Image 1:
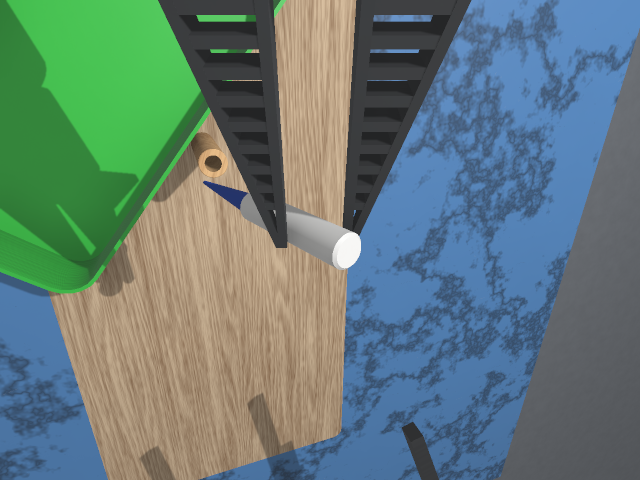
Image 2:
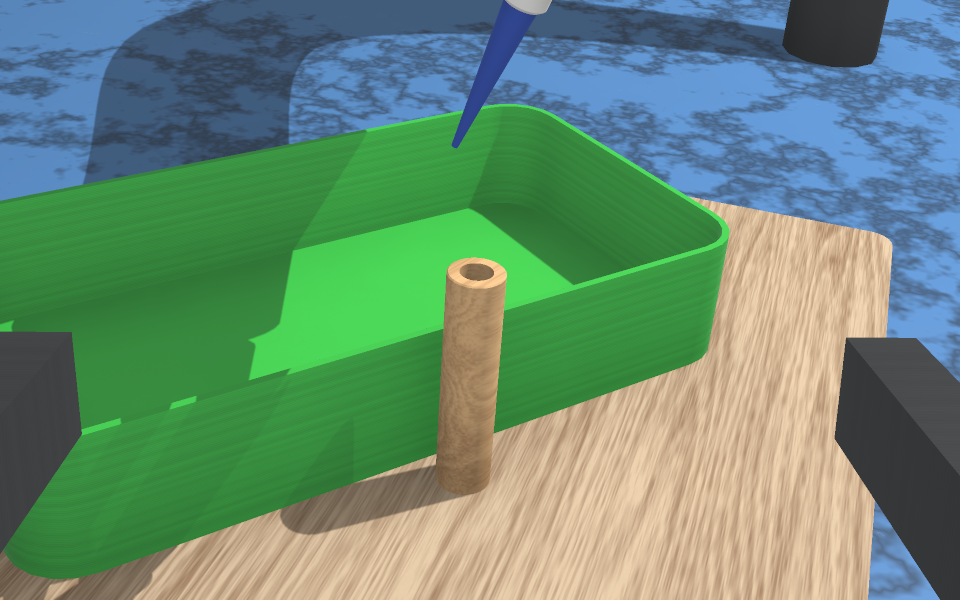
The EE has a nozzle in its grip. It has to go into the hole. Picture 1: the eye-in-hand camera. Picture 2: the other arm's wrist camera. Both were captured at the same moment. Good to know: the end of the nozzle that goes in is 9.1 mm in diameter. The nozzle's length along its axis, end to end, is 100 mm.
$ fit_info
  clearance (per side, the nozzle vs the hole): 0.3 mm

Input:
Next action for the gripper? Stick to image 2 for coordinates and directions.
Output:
Tilt the nozzle's tail end 19° left and 7° to the far side, pivoting on its tip. Move the nozzle 8.0 mm right and 1.2 mm to the near side. Then push it straight in.

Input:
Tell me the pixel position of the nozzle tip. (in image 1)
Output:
(204, 182)

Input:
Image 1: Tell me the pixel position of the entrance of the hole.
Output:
(213, 163)

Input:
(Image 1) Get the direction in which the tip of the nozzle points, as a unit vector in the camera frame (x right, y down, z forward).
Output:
[-0.64, -0.32, 0.70]

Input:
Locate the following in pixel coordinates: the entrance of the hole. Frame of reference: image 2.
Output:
(476, 271)

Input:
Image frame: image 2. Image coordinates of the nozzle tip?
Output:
(454, 146)

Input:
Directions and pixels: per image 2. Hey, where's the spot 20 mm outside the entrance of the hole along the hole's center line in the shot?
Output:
(481, 207)

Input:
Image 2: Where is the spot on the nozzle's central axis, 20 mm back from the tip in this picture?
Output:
(484, 83)

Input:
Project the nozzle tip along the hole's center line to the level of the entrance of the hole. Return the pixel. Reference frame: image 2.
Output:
(447, 267)

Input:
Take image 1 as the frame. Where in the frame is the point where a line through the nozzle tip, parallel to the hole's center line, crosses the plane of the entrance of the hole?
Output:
(199, 166)

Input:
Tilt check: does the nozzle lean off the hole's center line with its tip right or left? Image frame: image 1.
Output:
Left

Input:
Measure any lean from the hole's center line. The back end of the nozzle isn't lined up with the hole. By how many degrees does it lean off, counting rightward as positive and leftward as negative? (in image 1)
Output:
+20°
